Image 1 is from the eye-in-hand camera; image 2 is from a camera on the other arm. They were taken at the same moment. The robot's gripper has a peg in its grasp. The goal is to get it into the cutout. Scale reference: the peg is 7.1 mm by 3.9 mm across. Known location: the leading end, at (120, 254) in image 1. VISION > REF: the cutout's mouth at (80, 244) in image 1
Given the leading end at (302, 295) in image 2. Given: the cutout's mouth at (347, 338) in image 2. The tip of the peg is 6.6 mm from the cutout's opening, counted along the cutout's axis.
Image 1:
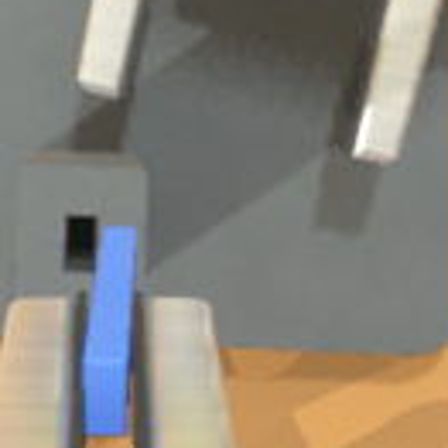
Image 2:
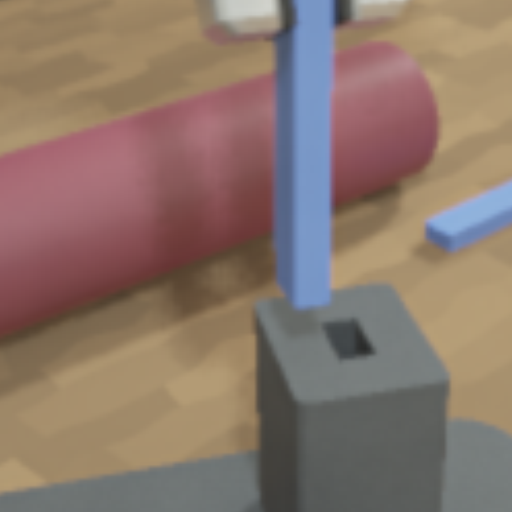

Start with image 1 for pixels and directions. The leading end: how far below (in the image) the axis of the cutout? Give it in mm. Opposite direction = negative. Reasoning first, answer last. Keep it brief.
Leading end at (120, 254), cutout at (80, 244)
Gap along the axis ≈ 6.6 mm
Pushed straight in, it lands at (119, 246)
Its miss has a component of 2.7 px toward the bottom of the picture
Scale that way ≈ 7.63 px/mm
Offset = 2.7 / 7.63 = 0.4 mm
Answer: 0.4

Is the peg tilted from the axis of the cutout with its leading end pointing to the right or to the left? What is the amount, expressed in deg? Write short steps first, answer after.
Leading end at (120, 254)
30 mm back along its center line: (111, 338)
If it were straight, that would be at (125, 297)
The difference has a component of 13.8 px to the left
At about 9.64 px/mm, that's 13.8 / 9.64 = 1.4 mm
Its back end leans asin(1.4 / 30) = 3° that way, so its leading end points to the right
Answer: right, 3 deg

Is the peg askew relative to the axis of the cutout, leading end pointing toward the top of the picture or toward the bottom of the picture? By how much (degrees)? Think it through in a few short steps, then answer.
Leading end at (120, 254)
30 mm back along its center line: (111, 338)
If it were straight, that would be at (125, 297)
The difference has a component of 41.6 px toward the bottom of the picture
At about 9.97 px/mm, that's 41.6 / 9.97 = 4.2 mm
Its back end leans asin(4.2 / 30) = 8° that way, so its leading end points toward the top of the picture
Answer: up, 8 deg

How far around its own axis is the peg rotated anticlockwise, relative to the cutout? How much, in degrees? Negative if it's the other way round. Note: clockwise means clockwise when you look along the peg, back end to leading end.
3

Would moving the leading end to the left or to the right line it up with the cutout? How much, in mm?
left, 5.2 mm

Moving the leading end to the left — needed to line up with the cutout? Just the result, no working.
yes
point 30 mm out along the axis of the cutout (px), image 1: (76, 282)
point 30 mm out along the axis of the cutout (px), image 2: (351, 96)
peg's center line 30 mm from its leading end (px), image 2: (301, 28)
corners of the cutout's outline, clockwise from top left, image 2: (319, 322), (355, 317), (376, 354), (339, 360)
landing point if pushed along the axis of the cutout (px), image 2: (302, 344)

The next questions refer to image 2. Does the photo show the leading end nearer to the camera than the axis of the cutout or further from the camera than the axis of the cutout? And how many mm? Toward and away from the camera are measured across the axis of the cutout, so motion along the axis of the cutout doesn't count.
nearer, 1.4 mm
